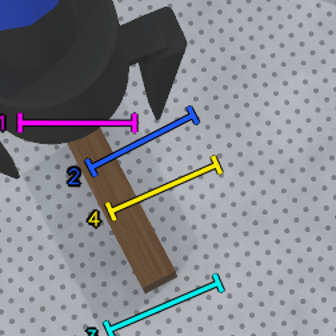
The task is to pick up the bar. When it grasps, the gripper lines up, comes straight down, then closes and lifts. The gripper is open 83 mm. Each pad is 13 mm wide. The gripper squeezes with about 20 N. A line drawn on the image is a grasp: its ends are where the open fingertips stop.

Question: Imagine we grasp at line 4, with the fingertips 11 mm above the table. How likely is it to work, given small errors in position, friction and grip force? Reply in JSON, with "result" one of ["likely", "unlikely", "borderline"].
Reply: {"result": "unlikely"}
